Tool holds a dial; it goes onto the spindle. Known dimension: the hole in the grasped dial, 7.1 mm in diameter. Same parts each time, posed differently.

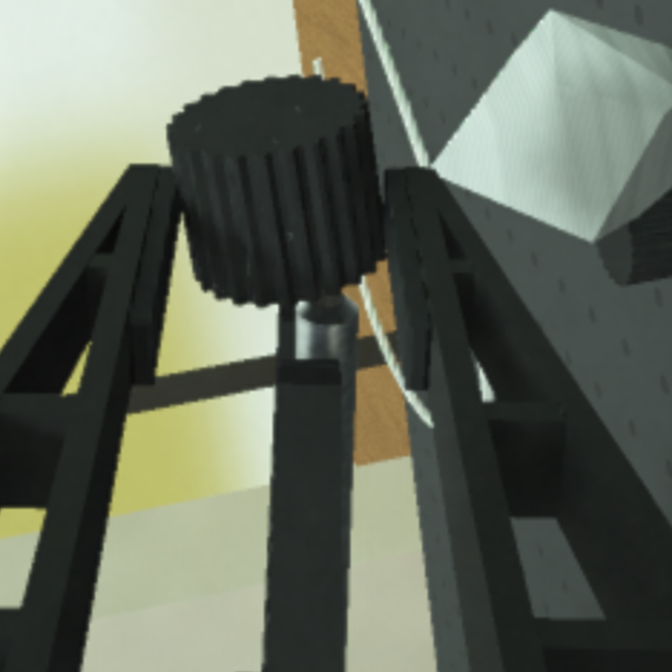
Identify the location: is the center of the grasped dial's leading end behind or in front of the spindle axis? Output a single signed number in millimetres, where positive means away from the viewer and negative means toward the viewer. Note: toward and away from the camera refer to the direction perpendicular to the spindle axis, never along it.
-1
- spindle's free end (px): (328, 297)
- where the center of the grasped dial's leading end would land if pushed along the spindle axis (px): (289, 300)

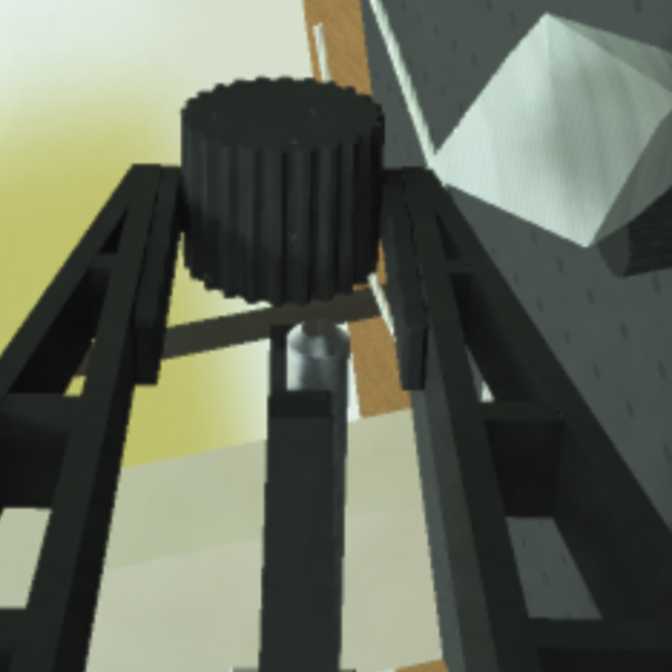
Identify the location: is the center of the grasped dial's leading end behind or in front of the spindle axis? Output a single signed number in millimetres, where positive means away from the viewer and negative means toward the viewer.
1
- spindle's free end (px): (318, 327)
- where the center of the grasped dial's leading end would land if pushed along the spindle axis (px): (280, 322)

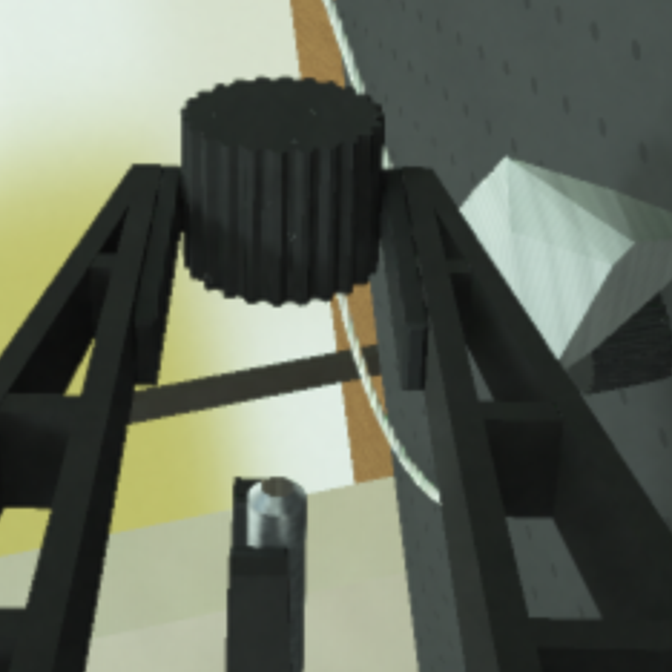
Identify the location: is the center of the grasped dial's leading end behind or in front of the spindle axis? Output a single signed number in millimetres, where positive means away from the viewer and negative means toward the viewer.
0
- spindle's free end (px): (277, 486)
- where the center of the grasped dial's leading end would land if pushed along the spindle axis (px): (277, 486)

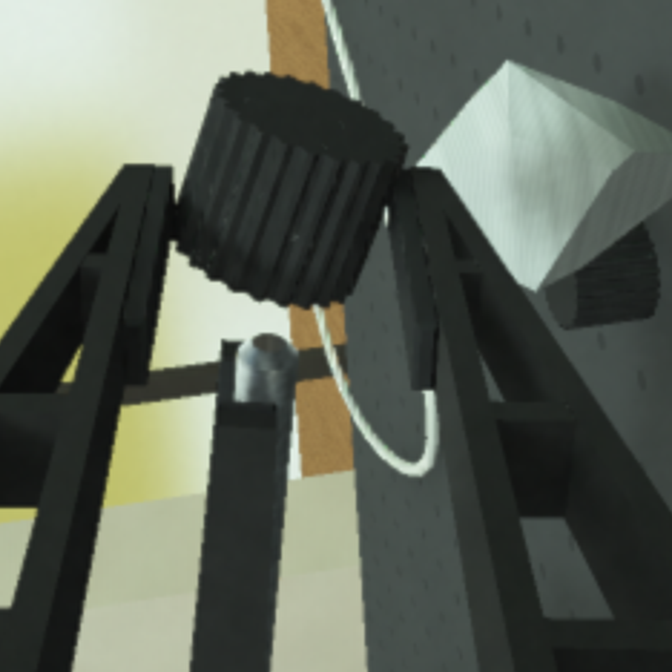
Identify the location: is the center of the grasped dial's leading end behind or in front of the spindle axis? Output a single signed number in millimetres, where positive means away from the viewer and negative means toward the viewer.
-2
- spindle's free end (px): (269, 342)
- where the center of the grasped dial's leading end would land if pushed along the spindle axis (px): (254, 348)

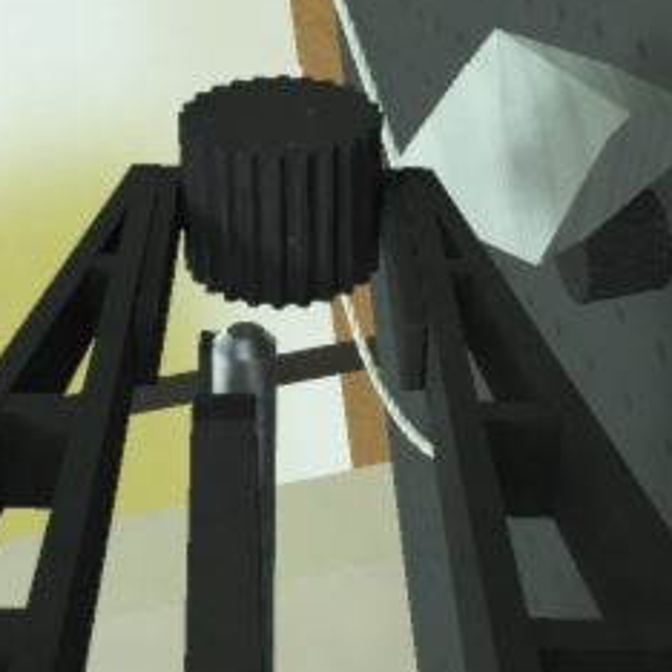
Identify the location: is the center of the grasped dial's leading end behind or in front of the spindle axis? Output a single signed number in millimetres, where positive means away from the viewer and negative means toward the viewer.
4
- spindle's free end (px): (245, 330)
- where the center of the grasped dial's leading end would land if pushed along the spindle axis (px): (281, 314)

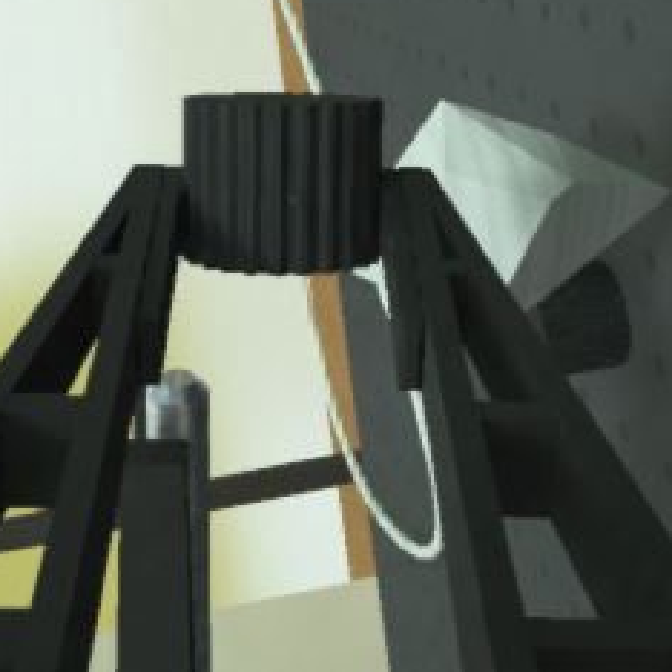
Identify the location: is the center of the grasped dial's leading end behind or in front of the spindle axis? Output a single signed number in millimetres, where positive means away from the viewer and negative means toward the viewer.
-1
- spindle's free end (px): (177, 377)
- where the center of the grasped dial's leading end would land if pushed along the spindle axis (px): (279, 379)

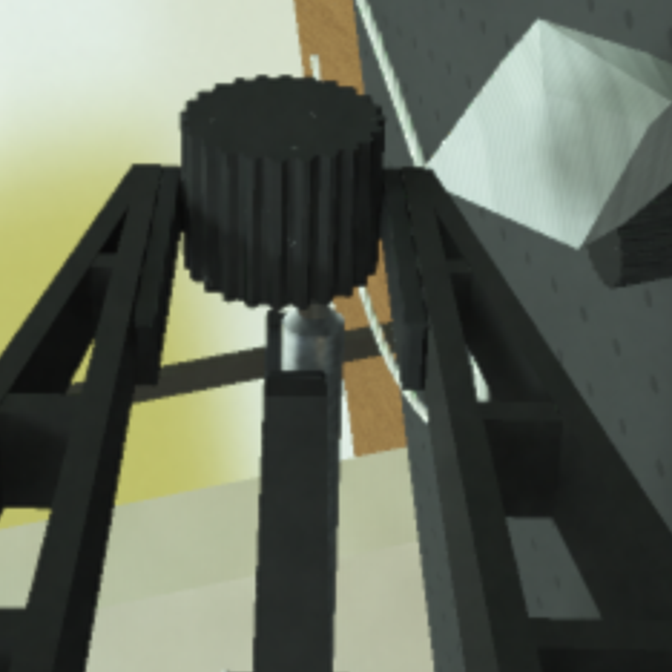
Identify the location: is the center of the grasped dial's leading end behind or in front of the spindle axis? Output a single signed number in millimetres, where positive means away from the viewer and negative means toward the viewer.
-2
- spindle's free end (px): (314, 310)
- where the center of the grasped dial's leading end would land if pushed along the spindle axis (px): (279, 320)

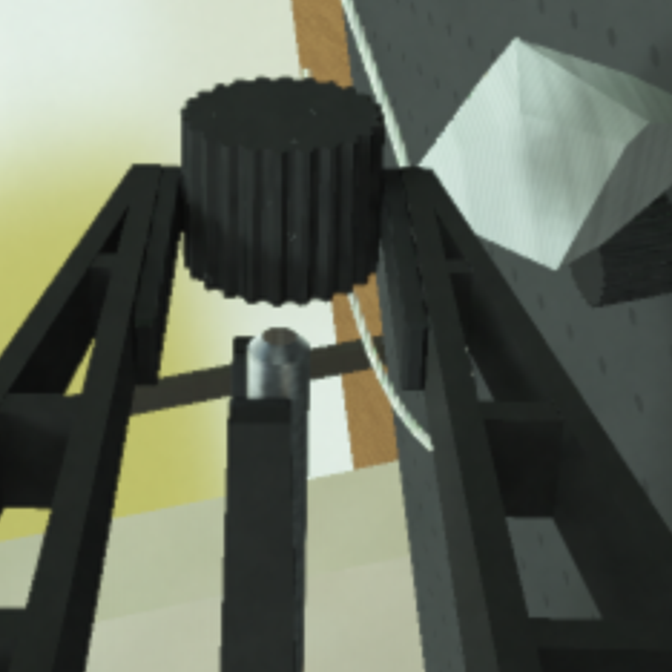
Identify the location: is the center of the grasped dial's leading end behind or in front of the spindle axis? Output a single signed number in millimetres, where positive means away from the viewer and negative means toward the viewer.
0
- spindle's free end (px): (279, 336)
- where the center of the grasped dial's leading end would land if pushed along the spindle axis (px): (279, 336)
